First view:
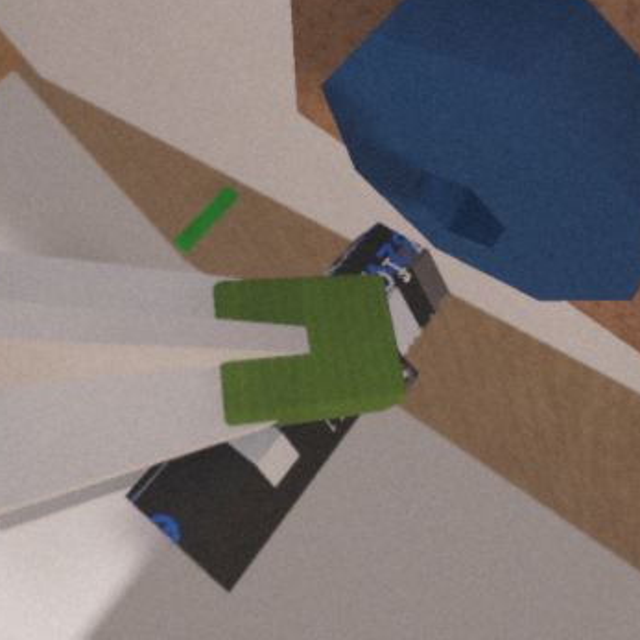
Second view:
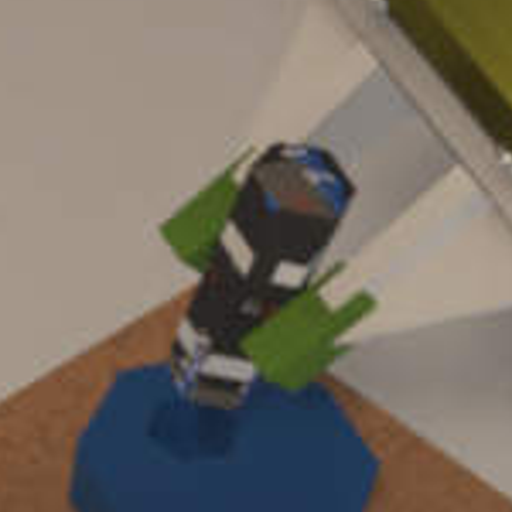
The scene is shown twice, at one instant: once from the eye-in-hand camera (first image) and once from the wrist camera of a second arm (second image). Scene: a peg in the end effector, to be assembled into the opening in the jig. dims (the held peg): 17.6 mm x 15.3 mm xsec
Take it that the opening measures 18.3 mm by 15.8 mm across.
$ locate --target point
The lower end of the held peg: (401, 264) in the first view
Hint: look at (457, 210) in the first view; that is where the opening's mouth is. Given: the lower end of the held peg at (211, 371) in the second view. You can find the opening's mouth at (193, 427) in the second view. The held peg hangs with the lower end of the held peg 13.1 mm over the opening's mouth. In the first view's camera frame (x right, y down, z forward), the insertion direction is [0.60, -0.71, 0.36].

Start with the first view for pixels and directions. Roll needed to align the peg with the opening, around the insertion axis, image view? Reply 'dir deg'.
ccw 17
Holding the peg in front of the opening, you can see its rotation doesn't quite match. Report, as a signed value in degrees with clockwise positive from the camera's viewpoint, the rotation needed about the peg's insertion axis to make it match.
-17 degrees
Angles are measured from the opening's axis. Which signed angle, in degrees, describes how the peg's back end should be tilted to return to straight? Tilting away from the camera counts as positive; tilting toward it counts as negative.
+10°
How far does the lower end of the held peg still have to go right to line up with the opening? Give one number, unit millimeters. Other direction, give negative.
1.7
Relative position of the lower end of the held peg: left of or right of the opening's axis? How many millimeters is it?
1.7 mm left
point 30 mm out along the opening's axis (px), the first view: (343, 358)
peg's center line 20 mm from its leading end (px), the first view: (322, 362)
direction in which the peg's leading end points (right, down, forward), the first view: [0.59, -0.63, 0.51]
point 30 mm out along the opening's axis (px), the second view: (220, 303)
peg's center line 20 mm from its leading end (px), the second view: (246, 298)
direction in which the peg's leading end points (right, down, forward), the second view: [-0.21, 0.54, 0.82]
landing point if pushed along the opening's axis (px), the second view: (199, 423)
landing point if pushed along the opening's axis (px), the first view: (448, 204)
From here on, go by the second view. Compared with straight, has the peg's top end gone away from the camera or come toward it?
Toward
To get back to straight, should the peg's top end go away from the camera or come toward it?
Away
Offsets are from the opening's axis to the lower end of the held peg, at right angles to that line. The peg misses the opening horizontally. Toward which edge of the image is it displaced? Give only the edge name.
right
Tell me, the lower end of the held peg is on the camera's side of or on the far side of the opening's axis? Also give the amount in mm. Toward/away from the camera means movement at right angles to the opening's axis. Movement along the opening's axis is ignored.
1.4 mm to the far side
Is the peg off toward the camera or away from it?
away
